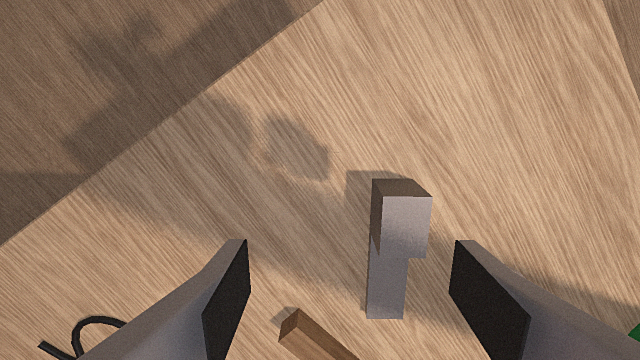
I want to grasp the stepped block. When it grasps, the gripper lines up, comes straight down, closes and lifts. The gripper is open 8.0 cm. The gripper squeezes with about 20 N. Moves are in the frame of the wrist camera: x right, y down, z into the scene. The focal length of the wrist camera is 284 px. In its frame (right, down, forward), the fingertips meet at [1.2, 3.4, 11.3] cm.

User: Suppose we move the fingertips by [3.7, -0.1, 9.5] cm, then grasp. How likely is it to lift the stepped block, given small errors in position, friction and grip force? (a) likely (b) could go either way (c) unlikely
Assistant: a

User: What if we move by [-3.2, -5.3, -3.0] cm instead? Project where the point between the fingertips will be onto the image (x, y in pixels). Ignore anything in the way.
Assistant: [249, 114]

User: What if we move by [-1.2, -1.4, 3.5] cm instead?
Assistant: [319, 219]
